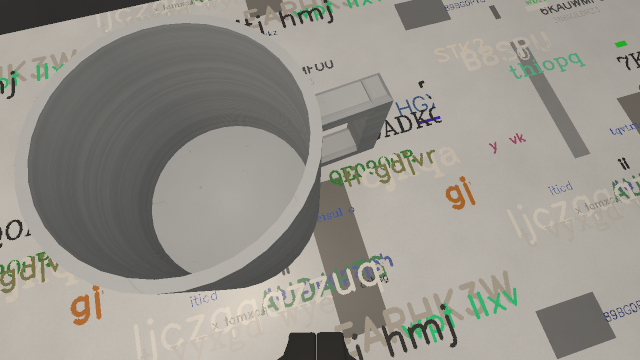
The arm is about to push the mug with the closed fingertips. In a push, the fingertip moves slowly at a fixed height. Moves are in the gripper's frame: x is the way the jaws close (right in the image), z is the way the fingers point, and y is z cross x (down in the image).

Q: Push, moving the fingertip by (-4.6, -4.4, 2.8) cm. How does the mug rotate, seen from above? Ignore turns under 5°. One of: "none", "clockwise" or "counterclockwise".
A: clockwise
